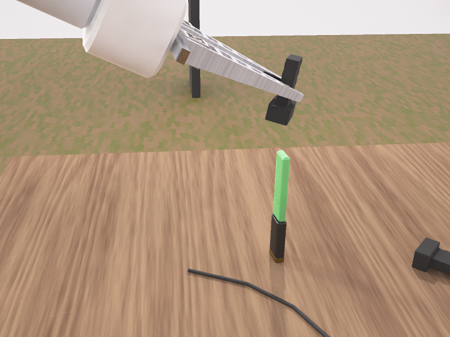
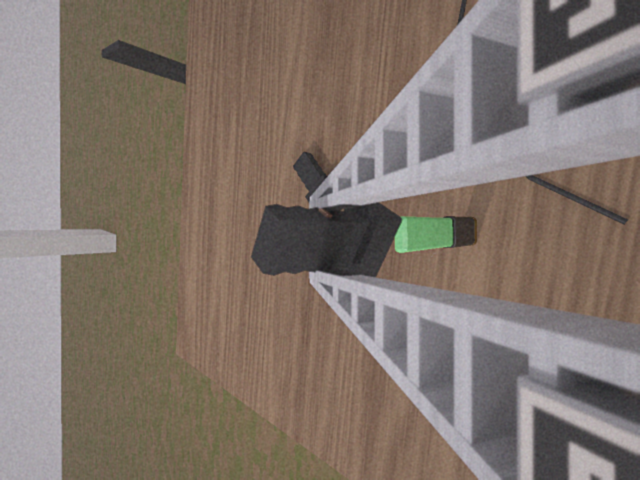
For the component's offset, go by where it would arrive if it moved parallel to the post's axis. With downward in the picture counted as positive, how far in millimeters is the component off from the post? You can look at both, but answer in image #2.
+2 mm
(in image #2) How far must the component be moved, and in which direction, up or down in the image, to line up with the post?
2 mm up
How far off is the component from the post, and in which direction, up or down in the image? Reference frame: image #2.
2 mm down
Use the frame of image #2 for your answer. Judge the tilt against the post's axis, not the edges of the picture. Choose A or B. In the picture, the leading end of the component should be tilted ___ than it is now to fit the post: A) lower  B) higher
B
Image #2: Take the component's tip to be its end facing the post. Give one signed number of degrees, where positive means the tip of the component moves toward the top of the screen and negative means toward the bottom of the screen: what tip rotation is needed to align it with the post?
2
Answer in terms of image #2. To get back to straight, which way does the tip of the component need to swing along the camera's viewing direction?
Away from the camera
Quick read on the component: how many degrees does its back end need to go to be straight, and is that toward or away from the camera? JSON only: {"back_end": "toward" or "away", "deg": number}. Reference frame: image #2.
{"back_end": "toward", "deg": 11}
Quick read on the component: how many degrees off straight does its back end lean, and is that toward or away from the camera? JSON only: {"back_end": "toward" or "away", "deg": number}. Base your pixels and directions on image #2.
{"back_end": "away", "deg": 11}
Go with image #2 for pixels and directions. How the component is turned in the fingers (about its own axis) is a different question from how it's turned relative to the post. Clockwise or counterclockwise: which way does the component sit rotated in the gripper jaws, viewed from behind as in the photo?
Clockwise
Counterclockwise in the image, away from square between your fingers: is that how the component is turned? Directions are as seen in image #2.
No
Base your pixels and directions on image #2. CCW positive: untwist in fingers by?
+31°
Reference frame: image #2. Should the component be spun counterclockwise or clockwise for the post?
Counterclockwise
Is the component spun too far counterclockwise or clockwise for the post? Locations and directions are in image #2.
Clockwise
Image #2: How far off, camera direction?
5 mm too close to the camera.
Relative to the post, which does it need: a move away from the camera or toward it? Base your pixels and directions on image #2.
away
